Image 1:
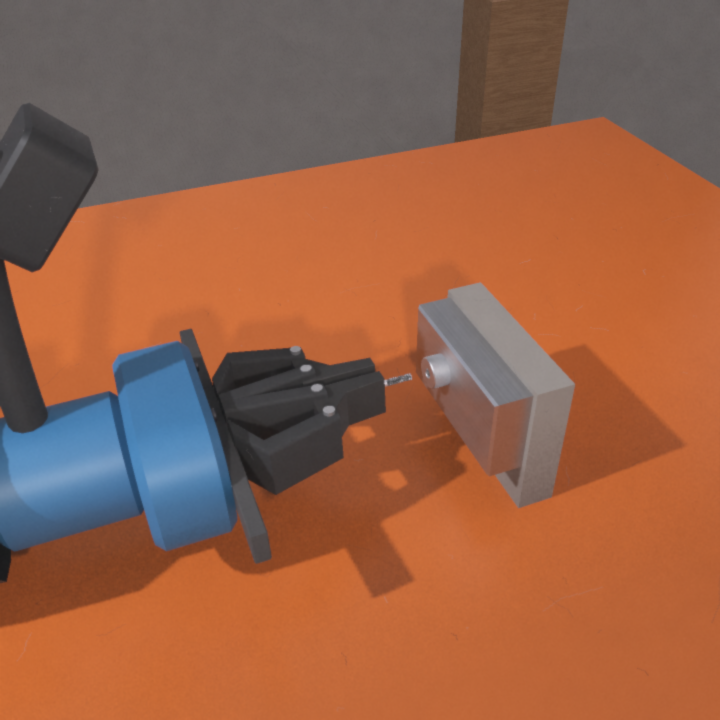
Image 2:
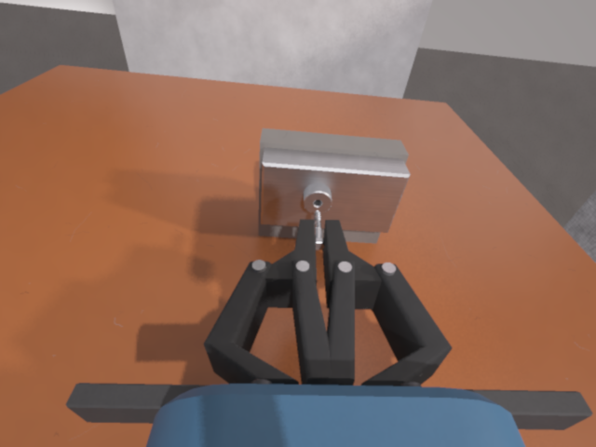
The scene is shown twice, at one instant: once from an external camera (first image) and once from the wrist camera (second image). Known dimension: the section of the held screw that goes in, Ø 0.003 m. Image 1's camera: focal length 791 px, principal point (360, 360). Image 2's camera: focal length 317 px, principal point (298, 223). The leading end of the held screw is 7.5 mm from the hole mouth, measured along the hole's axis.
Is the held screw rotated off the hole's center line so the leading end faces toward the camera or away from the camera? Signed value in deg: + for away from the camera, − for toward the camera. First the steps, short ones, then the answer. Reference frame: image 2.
Leading end at (317, 213)
20 mm back along its center line: (318, 243)
If it were straight, that would be at (319, 243)
The difference has a component of 0.5 px away from the camera
At about 1.68 px/mm, that's 0.5 / 1.68 = 0.3 mm
Its tail end leans asin(0.3 / 20) = 1° that way, so its leading end points toward the camera
Final answer: -1

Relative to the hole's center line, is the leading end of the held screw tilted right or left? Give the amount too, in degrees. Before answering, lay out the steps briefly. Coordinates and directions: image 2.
Leading end at (317, 213)
20 mm back along its center line: (318, 243)
If it were straight, that would be at (319, 243)
The difference has a component of 0.6 px left
At about 2.38 px/mm, that's 0.6 / 2.38 = 0.3 mm
Its tail end leans asin(0.3 / 20) = 1° that way, so its leading end points right
Final answer: right, 1°

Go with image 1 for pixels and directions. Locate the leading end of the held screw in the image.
(410, 376)

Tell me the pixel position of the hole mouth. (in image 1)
(427, 373)

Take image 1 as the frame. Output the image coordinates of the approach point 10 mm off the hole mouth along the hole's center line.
(405, 378)

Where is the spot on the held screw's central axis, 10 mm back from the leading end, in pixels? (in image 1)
(388, 382)

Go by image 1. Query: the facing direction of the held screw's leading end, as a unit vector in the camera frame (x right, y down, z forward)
[0.94, -0.24, 0.26]

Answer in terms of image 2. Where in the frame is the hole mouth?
(317, 203)

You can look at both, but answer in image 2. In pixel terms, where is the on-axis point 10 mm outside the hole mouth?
(318, 216)

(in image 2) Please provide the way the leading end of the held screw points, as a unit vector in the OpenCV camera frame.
[0.01, -0.67, 0.74]

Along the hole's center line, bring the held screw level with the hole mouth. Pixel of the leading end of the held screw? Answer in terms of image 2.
(316, 203)

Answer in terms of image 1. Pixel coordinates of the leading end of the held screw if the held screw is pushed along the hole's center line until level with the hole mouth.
(426, 372)

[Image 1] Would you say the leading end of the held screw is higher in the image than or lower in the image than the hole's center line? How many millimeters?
higher, 0.5 mm
